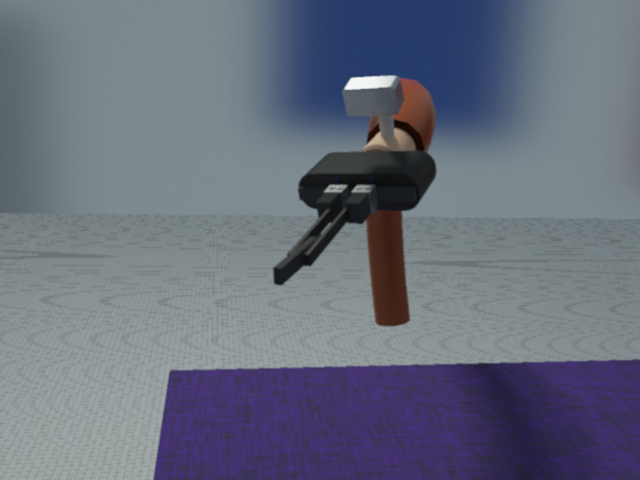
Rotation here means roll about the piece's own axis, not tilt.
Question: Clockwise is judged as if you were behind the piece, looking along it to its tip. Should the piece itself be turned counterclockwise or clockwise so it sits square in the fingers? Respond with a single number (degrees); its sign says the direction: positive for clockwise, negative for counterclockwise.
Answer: 7

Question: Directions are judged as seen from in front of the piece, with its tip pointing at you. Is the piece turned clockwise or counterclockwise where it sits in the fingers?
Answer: clockwise
